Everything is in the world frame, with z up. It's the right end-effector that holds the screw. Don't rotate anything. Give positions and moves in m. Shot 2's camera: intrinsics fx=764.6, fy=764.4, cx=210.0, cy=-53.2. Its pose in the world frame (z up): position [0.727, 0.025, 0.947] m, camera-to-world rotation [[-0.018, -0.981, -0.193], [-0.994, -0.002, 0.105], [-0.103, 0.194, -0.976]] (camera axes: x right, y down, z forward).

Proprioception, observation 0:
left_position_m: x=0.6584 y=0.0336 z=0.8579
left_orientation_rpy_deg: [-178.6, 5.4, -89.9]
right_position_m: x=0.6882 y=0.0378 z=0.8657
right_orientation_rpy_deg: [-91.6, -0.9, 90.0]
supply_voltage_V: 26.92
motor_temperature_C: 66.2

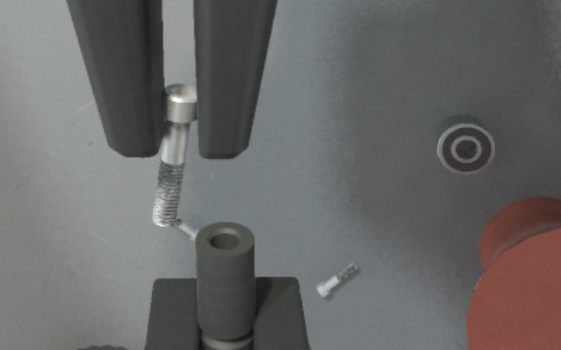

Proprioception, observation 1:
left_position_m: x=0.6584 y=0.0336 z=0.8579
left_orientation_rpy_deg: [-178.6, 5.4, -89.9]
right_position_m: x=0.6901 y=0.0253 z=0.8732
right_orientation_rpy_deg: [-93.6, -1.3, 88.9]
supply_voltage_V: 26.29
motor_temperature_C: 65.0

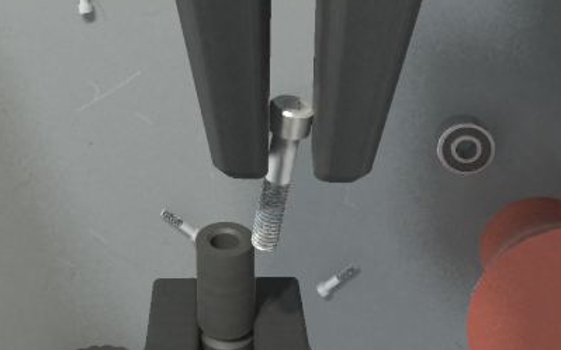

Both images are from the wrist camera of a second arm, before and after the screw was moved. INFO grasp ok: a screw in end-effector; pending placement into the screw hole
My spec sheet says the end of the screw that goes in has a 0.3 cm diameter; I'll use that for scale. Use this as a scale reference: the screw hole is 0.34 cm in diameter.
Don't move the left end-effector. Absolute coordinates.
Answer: x=0.6584 y=0.0336 z=0.8579
